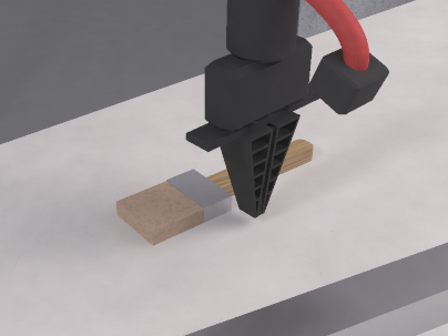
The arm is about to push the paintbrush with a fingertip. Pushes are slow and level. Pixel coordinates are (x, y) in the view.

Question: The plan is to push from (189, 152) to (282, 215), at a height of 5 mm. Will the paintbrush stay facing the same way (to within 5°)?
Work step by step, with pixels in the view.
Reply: In the view, it goes mostly right.
The center of mass is at (210, 190).
The push's line passes above the center of mass.
Pushing right, above the center of mass, turns it clockwise.
Answer: No
